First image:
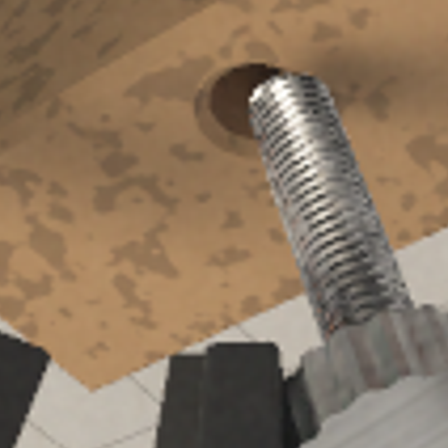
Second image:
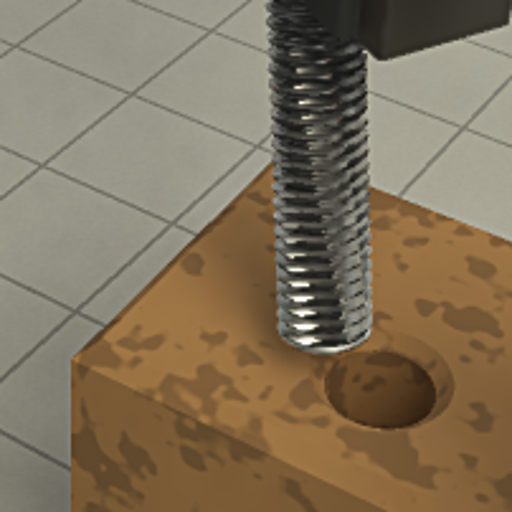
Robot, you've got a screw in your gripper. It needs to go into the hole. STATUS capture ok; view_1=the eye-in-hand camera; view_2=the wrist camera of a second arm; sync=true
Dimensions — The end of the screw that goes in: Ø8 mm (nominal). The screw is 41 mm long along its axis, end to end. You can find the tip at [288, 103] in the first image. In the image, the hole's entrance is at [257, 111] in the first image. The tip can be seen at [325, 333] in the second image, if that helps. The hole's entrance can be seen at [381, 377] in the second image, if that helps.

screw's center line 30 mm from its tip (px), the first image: [376, 345]
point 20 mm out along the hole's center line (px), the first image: [248, 262]
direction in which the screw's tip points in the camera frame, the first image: [-0.28, -0.73, 0.62]
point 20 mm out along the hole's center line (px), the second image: [409, 190]
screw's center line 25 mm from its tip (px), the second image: [317, 52]
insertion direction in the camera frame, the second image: [-0.03, 0.81, 0.59]
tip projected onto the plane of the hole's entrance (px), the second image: [321, 366]
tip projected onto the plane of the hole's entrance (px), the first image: [289, 77]
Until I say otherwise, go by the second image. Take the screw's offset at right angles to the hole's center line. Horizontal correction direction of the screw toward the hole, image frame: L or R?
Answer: R
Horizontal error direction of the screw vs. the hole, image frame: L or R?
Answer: L
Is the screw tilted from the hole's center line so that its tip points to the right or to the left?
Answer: right
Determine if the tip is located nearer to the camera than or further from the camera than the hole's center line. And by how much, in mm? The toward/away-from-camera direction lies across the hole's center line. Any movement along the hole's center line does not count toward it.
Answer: further, 0.3 mm
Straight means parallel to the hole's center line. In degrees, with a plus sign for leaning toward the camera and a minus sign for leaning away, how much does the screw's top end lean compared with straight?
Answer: -13°
